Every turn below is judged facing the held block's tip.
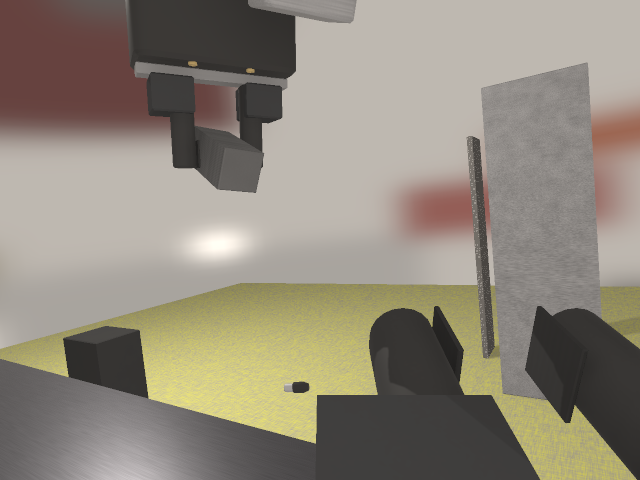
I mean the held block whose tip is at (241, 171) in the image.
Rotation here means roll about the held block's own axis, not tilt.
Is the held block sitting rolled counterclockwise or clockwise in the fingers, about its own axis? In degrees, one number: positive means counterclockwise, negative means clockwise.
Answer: -8.1
